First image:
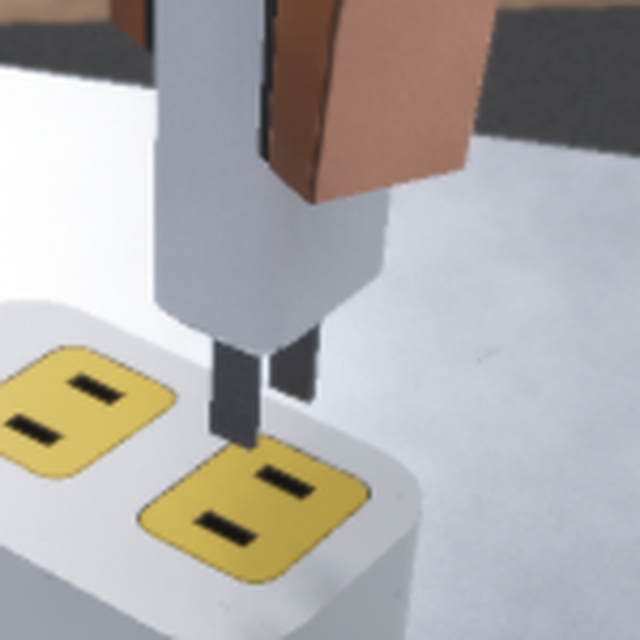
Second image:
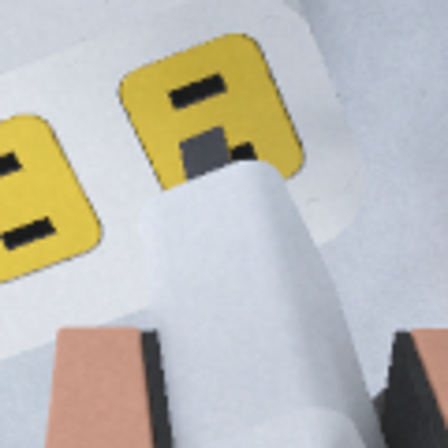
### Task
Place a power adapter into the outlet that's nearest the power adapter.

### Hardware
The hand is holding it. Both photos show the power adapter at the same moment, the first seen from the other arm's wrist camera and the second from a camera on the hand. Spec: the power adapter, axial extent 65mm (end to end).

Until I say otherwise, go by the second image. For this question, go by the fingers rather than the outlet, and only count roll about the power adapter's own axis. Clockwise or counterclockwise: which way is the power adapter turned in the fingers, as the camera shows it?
counterclockwise
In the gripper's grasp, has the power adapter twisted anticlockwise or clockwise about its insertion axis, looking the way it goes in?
Anticlockwise
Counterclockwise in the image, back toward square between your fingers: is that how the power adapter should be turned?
No
